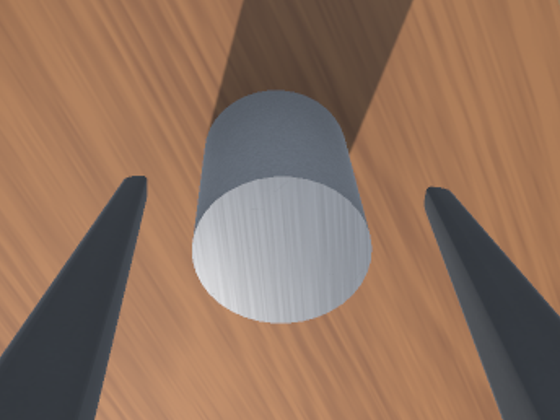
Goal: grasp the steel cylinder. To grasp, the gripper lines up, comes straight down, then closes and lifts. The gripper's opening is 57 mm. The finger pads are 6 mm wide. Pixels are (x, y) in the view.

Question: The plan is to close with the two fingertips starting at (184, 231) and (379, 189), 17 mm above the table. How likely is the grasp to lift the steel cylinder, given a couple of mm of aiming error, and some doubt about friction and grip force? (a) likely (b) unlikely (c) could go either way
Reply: c
